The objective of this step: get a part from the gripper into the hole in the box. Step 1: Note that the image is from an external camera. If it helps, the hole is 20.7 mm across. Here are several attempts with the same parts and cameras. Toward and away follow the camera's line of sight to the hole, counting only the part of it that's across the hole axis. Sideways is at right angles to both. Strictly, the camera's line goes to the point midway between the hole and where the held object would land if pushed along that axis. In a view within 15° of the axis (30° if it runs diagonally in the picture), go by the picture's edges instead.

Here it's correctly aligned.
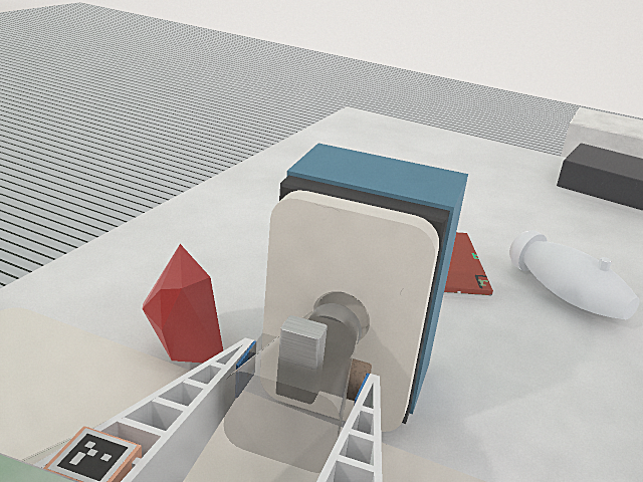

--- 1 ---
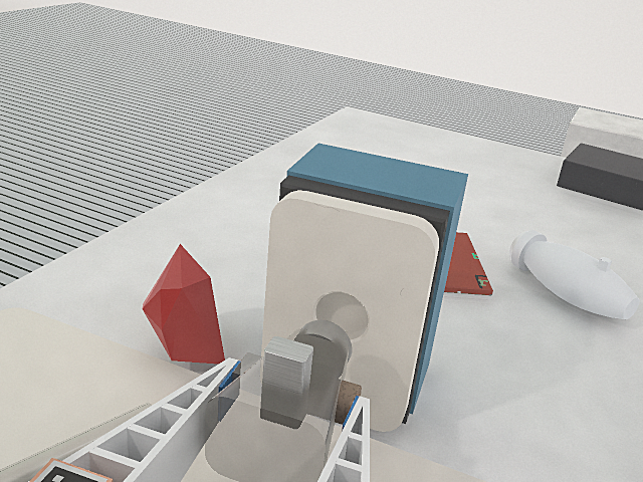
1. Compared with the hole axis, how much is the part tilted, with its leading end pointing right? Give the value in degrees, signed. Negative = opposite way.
0

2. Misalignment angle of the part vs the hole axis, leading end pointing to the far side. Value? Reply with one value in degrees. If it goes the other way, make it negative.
0

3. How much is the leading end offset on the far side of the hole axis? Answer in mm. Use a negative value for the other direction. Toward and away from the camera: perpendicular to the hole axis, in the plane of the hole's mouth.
0

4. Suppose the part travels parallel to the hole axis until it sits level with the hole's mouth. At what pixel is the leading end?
[341, 317]

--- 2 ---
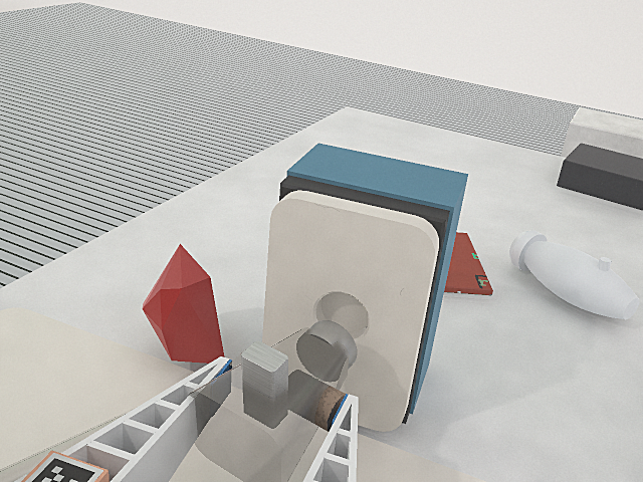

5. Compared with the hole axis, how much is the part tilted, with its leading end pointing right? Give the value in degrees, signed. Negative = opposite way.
12

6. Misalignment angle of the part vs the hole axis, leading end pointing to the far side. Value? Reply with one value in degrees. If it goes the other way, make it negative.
-12

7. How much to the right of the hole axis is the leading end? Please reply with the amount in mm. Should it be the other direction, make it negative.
3

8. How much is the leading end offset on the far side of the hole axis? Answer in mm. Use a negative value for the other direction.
2

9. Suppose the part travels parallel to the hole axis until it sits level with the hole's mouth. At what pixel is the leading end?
[344, 324]

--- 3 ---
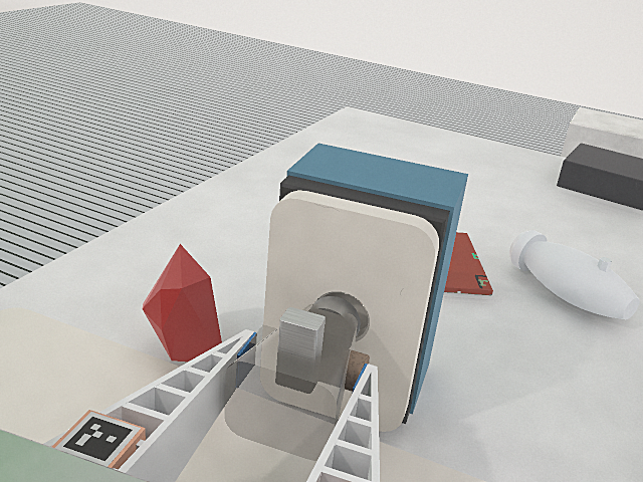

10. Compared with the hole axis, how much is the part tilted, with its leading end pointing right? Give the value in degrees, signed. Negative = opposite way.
0

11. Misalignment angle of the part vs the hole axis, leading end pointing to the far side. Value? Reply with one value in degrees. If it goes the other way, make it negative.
0

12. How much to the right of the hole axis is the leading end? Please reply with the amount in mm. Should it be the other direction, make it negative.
-2

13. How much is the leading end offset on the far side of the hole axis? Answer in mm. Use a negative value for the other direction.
1

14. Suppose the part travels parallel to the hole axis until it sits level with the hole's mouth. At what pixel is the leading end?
[336, 317]

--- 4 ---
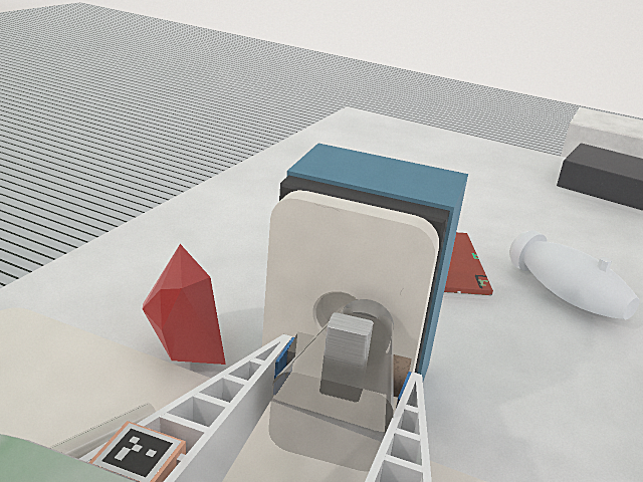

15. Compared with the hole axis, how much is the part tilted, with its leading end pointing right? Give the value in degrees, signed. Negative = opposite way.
-4

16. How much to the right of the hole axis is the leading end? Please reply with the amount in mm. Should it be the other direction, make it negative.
9

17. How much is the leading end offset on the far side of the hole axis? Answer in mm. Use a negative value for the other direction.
-7

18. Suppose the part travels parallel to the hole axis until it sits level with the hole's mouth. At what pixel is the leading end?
[370, 315]

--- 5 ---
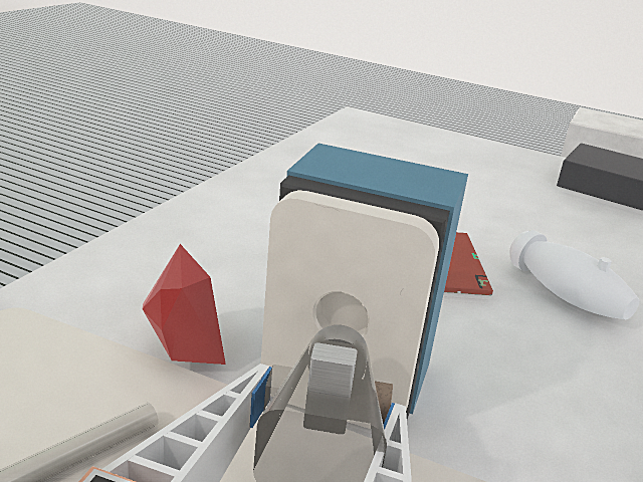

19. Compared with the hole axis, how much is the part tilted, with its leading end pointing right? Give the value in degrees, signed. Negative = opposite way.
-10

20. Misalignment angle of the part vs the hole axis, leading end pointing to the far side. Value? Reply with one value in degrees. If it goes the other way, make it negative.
6

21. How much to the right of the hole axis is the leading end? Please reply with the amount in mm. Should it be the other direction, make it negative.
5

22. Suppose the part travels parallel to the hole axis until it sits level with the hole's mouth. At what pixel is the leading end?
[353, 323]

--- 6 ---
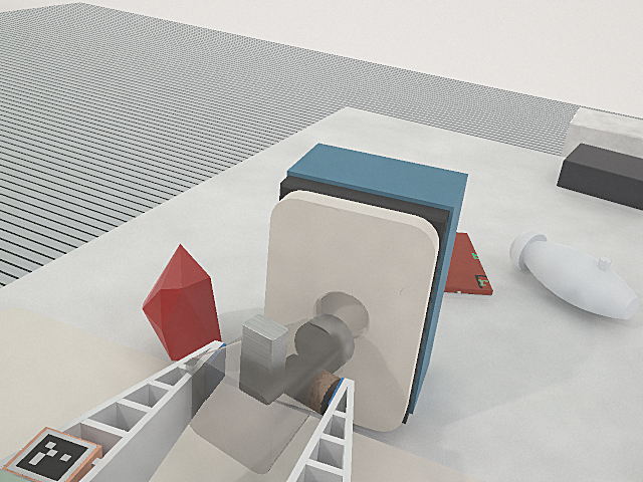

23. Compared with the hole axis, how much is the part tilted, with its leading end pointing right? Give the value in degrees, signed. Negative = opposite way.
17

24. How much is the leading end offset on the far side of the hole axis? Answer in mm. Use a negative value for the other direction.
3

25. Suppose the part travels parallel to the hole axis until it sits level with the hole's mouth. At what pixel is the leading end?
[340, 324]

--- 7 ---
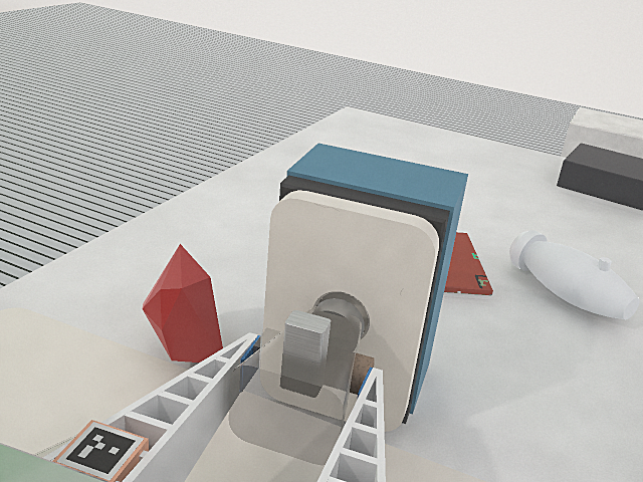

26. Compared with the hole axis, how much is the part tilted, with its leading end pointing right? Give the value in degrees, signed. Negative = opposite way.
0

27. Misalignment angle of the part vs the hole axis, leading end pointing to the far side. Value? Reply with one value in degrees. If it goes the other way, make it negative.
0

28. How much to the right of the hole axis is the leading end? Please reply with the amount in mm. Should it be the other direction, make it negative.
0

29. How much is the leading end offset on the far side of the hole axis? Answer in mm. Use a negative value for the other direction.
0

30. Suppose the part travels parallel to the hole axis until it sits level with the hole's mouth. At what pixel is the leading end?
[341, 317]
